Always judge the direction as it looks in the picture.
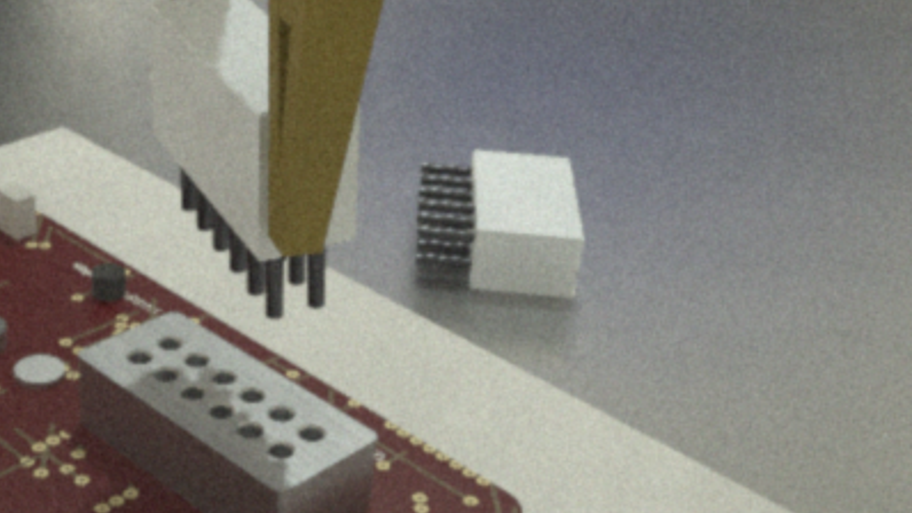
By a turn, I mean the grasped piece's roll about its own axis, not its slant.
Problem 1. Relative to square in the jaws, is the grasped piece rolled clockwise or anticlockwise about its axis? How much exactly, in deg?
Anticlockwise, 6.4°

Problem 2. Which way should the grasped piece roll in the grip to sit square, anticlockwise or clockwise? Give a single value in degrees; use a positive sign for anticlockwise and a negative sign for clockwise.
-6.4
